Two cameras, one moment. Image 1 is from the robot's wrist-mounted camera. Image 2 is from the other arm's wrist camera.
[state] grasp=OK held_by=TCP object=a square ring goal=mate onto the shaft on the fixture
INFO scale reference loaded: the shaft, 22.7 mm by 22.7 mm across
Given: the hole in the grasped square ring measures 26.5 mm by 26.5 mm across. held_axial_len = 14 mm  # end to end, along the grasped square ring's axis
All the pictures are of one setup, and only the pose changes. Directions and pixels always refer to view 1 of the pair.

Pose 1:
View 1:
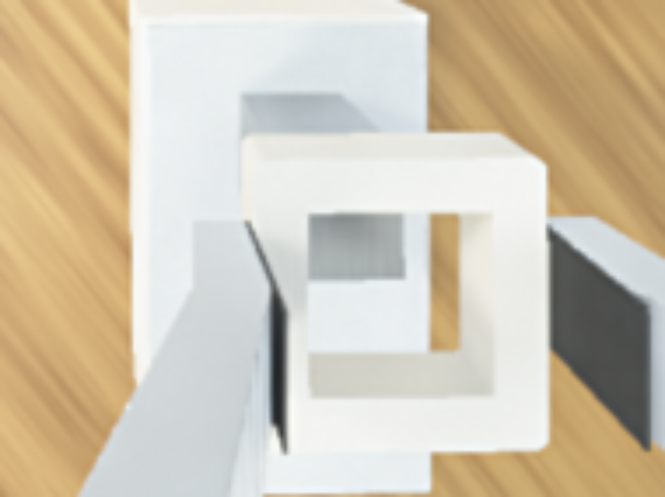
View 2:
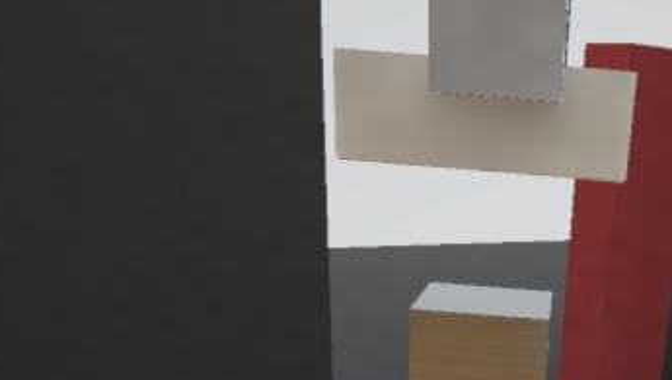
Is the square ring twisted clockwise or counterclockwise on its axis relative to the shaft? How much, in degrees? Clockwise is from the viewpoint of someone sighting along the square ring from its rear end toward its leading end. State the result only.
0 deg

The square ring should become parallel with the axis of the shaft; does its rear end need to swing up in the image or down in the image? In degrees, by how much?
0 deg

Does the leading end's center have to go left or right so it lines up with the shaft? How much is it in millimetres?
0.0 mm

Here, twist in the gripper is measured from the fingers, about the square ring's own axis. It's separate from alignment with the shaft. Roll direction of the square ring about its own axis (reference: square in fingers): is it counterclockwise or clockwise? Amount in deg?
0 deg

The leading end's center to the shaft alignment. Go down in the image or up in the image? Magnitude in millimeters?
0.0 mm

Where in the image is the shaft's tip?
(341, 217)

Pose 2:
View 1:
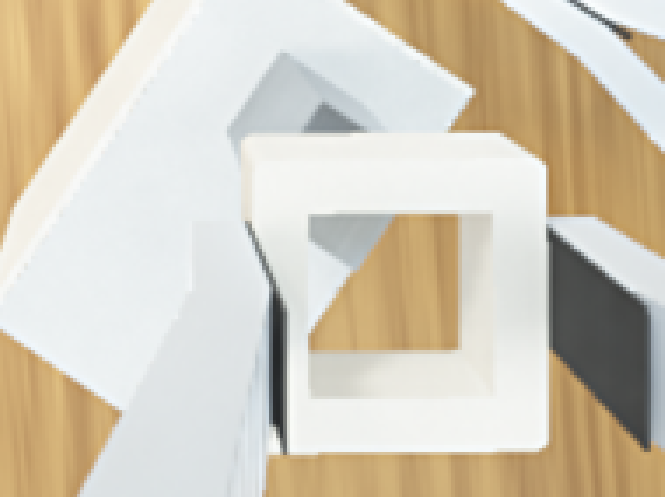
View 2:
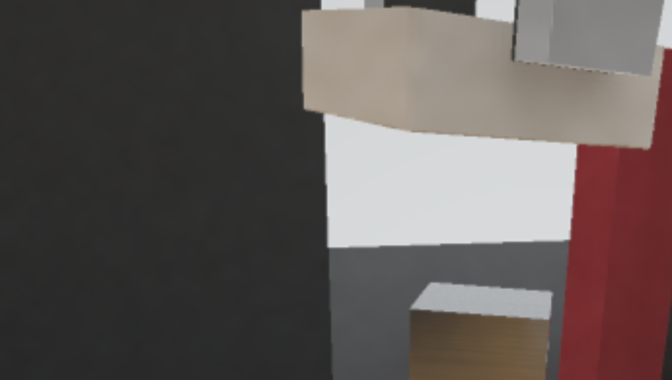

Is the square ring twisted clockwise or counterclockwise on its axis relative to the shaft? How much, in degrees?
Counterclockwise, 34 deg

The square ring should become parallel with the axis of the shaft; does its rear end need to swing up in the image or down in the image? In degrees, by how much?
Down, 1 deg

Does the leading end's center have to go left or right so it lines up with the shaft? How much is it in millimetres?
Right, 0.2 mm

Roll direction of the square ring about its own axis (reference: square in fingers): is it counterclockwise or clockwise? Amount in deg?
0 deg

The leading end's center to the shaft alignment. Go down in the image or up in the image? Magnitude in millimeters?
Up, 3.7 mm

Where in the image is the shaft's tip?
(339, 186)

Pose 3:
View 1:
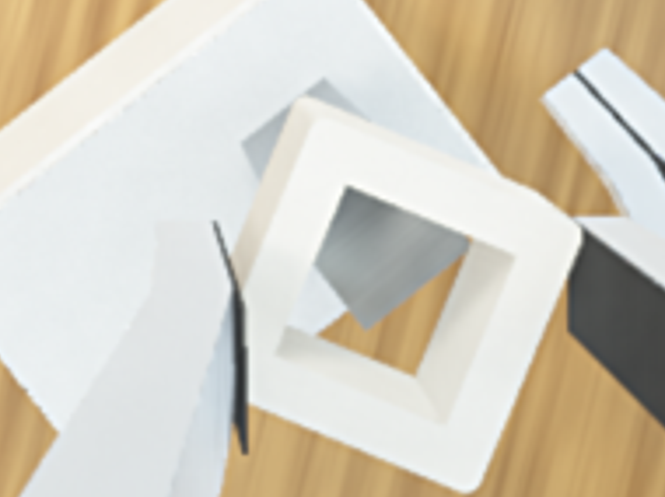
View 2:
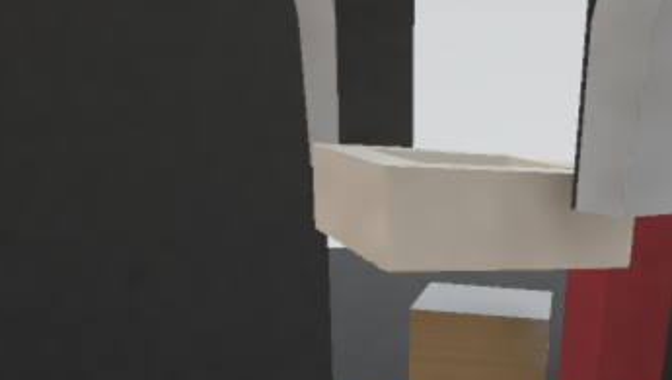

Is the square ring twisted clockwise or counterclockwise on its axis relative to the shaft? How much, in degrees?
Counterclockwise, 29 deg

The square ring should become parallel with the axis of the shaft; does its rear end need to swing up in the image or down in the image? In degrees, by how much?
0 deg

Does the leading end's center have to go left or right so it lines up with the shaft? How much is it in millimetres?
Right, 3.5 mm

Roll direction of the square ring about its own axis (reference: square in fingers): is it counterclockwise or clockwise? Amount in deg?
Clockwise, 23 deg

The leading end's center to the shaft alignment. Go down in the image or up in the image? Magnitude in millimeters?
Up, 1.9 mm

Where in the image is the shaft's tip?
(377, 234)
